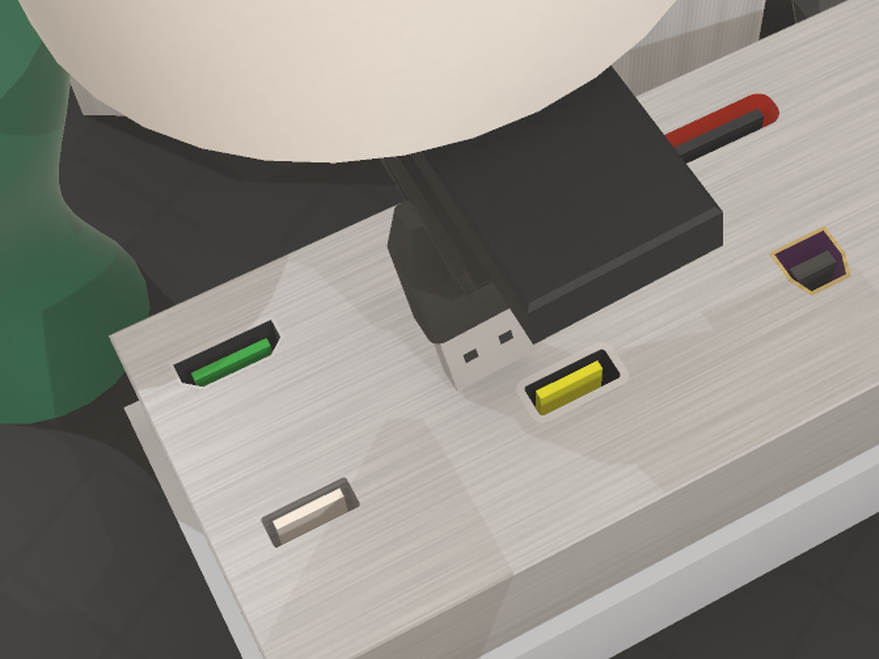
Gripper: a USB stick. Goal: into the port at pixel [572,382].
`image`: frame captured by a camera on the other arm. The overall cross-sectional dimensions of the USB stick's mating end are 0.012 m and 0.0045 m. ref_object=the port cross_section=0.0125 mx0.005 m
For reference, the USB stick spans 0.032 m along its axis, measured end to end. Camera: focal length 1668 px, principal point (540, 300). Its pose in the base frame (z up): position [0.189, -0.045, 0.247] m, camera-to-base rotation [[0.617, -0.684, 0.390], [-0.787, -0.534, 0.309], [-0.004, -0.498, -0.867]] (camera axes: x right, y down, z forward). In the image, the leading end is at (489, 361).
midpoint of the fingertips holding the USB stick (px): (457, 247)
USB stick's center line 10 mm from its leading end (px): (474, 315)
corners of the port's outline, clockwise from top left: (522, 387), (603, 347), (622, 376), (540, 417)
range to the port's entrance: 22.5 cm
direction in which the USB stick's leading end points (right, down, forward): [0.18, 0.63, 0.76]
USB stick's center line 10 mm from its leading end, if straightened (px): (487, 325)
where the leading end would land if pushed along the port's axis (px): (489, 364)

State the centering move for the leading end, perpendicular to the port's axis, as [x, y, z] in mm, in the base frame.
[4.8, -10.5, 0.0]

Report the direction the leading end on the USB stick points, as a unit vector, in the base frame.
[-0.02, -0.24, -0.97]

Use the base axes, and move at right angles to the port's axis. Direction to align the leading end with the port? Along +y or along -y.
-y

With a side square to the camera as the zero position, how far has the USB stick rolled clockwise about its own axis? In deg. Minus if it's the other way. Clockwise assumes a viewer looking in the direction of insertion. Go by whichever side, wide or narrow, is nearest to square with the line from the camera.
-12

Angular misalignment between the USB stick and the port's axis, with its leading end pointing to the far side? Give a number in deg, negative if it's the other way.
-10

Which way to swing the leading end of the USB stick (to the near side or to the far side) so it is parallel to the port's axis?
far side

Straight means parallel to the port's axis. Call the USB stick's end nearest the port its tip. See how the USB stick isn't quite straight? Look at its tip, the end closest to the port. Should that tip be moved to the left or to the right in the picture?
Left

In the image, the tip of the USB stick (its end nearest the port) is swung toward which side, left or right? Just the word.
right

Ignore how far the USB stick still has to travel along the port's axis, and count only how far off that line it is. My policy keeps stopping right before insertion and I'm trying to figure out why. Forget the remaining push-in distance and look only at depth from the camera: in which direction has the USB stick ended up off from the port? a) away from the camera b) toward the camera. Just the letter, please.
a

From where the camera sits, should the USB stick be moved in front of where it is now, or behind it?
in front

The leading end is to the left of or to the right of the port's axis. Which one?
left

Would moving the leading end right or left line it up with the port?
right
